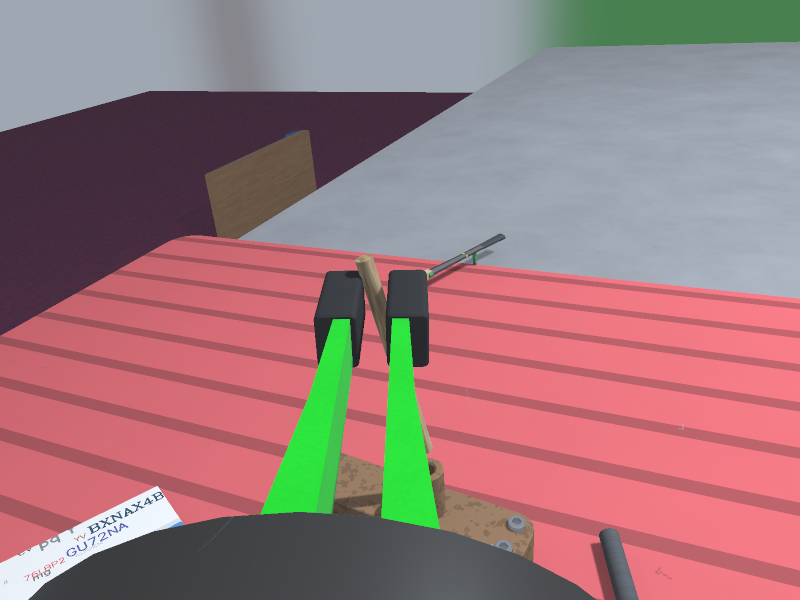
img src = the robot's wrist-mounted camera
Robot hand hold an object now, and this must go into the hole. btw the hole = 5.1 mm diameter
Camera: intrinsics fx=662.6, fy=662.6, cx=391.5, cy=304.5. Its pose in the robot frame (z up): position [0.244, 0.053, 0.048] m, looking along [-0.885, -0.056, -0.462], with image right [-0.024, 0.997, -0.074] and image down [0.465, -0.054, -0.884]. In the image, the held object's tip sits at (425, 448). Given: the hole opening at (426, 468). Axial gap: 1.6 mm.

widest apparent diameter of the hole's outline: 17 px
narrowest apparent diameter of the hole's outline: 12 px
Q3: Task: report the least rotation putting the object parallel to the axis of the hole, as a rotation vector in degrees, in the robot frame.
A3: [-11, 0, 0]
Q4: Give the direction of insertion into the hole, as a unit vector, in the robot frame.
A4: [0.00, 0.00, -1.00]
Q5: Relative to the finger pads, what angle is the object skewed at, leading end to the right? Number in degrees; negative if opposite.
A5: +14
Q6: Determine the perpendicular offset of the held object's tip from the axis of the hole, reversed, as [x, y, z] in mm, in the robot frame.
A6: [7.0, 0.1, 0.0]
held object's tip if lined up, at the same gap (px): (425, 464)
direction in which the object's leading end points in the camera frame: [0.27, 0.85, 0.45]
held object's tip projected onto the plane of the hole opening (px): (425, 452)
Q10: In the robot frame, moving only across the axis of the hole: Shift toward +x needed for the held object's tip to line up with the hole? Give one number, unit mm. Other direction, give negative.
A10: +7.0
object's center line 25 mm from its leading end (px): (404, 383)
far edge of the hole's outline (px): (425, 462)
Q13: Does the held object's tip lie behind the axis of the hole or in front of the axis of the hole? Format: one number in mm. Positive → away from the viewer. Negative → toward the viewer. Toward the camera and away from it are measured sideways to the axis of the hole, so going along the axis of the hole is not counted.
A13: +7.0
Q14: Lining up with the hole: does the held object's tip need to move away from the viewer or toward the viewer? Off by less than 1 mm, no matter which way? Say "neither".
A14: toward
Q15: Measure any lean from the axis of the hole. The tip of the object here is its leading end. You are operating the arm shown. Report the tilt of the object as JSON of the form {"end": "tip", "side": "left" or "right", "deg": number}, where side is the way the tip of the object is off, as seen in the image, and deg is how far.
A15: {"end": "tip", "side": "right", "deg": 11}
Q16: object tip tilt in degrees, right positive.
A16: 11
